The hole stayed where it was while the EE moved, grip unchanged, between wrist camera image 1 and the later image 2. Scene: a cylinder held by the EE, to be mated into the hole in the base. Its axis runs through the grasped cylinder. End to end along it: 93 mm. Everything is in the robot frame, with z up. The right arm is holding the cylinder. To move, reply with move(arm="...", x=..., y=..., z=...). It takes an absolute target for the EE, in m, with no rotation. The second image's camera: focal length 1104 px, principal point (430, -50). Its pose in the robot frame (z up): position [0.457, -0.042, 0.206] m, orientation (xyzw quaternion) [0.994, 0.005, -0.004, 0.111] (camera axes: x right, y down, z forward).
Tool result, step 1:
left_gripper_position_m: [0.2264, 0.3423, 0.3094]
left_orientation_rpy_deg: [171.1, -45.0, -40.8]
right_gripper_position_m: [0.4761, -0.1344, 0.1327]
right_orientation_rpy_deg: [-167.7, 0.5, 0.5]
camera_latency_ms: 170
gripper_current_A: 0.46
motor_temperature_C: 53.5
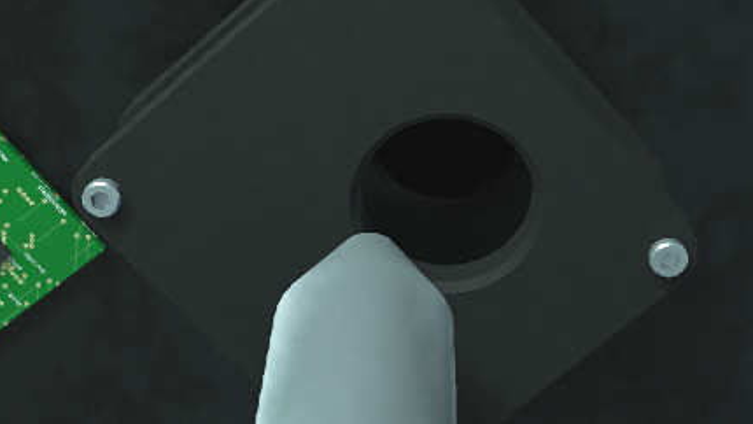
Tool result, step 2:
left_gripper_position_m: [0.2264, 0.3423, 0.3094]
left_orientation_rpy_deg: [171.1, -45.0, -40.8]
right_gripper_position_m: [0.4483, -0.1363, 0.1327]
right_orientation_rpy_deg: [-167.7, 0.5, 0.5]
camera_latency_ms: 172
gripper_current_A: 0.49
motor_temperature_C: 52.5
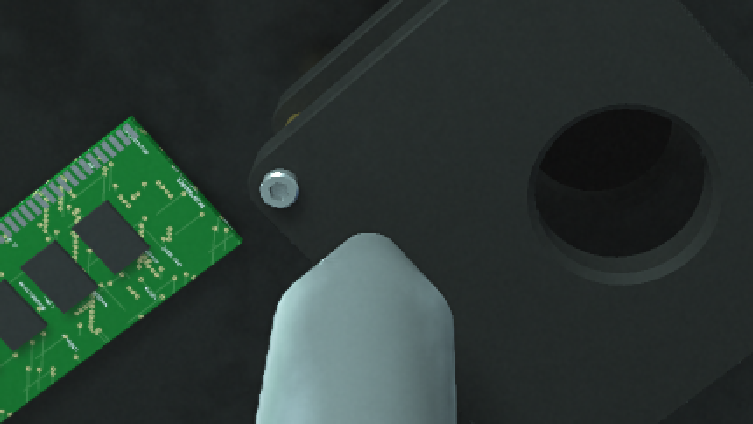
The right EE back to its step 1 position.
move(arm="right", x=0.4761, y=-0.1344, z=0.1327)
